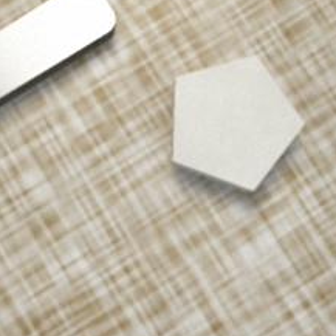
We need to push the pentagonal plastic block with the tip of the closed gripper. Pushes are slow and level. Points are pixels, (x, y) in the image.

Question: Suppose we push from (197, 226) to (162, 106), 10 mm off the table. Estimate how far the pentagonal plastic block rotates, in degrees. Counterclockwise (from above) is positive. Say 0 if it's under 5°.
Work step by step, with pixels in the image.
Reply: In the image, it goes mostly up.
The center of mass is at (229, 124).
The push's line passes left of the center of mass.
Pushing up, left of the center of mass, turns it clockwise.
Answer: -40
